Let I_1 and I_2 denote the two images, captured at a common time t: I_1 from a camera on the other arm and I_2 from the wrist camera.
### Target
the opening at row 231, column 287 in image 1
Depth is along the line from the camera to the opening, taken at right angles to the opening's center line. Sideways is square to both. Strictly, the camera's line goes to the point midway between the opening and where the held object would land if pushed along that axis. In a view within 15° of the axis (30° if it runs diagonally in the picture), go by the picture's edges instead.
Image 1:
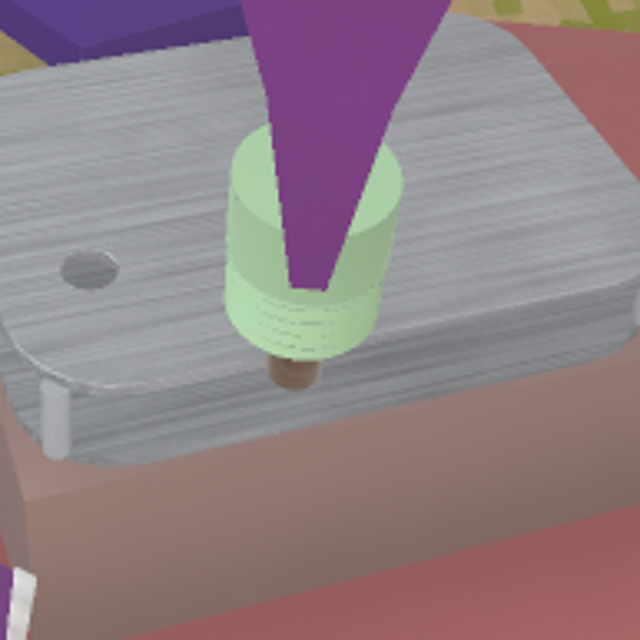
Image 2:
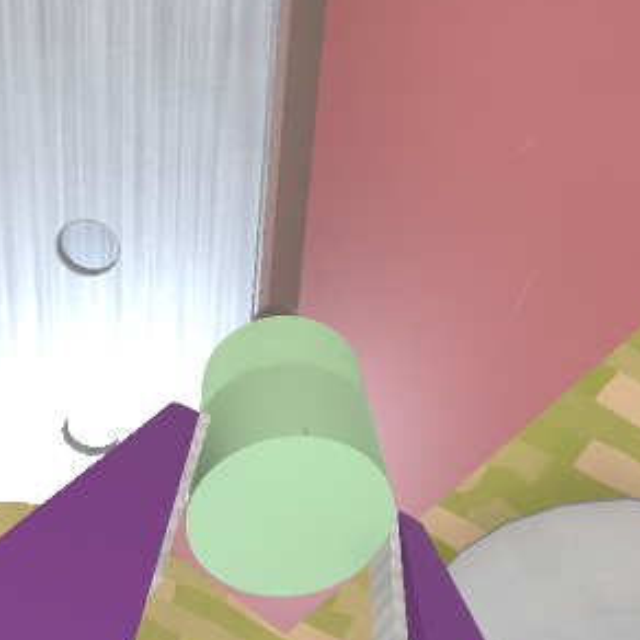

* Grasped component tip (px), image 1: (292,368)
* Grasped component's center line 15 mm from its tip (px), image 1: (300,309)
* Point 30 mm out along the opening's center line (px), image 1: (300,98)
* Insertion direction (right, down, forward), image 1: [-0.05, 0.79, 0.61]
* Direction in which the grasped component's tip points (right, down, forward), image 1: [-0.04, 0.74, 0.68]
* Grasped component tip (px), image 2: (278,324)
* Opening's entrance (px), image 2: (87,248)
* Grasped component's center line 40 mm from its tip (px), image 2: (290,492)
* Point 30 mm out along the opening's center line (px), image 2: (19,339)
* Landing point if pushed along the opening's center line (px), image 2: (278,322)
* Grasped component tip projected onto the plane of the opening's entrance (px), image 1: (292,372)
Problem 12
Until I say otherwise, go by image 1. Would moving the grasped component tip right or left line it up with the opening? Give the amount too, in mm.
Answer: Left, 3 mm
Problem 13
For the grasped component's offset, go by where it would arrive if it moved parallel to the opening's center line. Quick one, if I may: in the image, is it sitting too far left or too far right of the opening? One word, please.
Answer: right
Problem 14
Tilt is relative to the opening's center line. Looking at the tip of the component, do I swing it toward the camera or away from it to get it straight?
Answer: Toward
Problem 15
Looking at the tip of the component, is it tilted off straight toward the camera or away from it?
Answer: Away
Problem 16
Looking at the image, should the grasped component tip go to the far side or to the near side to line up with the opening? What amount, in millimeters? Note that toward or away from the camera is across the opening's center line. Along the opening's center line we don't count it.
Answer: Far side, 34 mm
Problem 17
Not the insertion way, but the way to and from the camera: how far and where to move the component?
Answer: 34 mm farther from the camera
